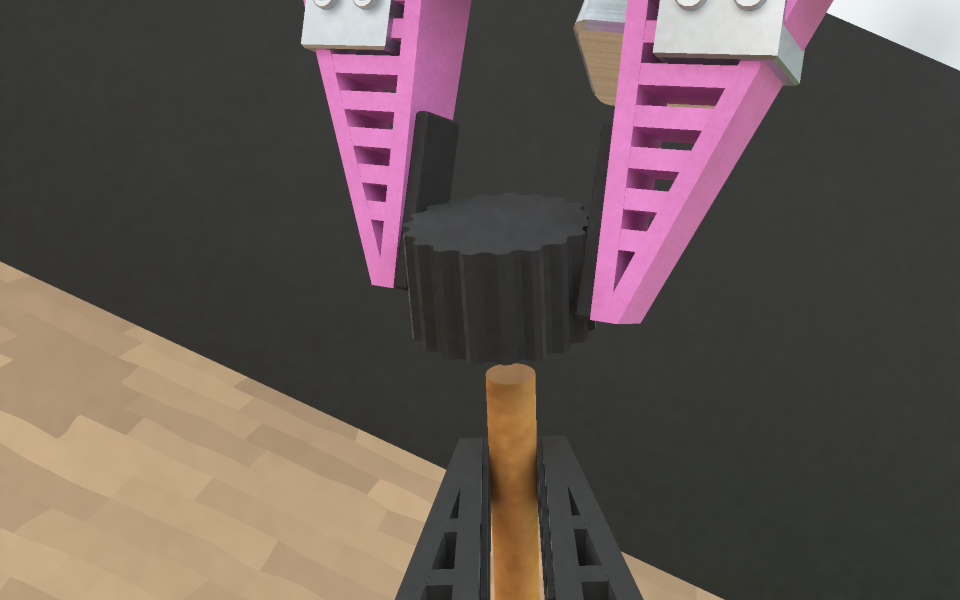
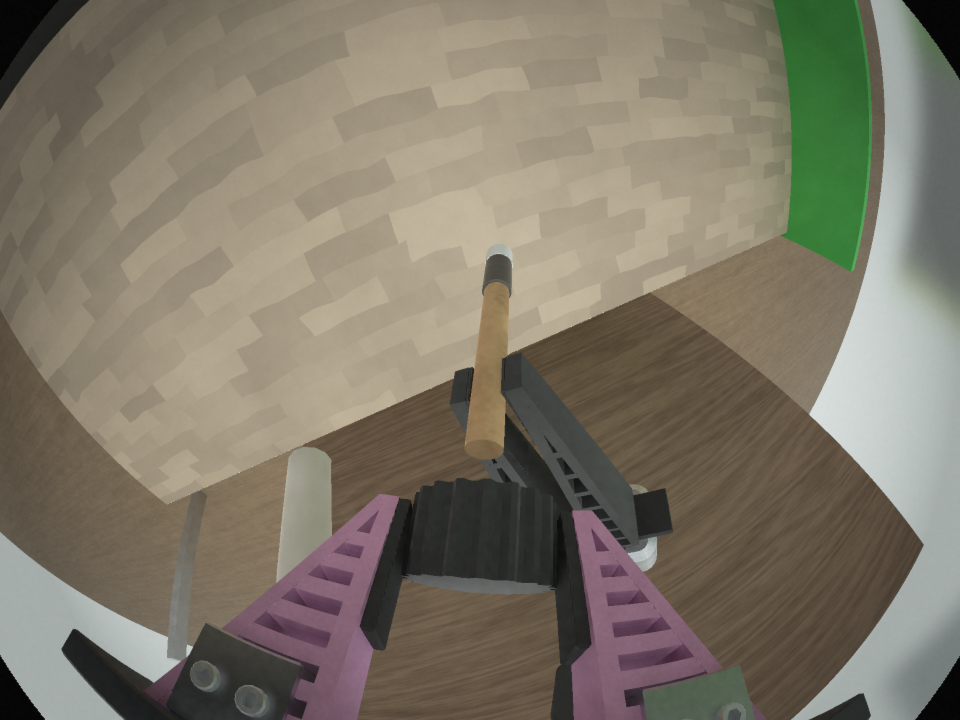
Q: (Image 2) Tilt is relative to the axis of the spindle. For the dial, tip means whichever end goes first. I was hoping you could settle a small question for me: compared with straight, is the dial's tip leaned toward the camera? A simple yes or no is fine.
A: Yes

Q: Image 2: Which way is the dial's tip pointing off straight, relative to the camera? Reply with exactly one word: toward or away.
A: toward

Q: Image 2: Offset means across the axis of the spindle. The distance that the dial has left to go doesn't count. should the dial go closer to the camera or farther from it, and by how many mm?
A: closer to the camera, 4.5 mm

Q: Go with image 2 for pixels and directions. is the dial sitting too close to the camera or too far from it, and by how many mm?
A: too far from the camera, 4.5 mm

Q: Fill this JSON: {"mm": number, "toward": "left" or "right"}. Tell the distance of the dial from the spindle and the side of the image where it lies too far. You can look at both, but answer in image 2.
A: {"mm": 1.3, "toward": "right"}

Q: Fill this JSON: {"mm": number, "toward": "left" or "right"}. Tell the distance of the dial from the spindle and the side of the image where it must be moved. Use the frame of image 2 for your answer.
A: {"mm": 1.3, "toward": "left"}
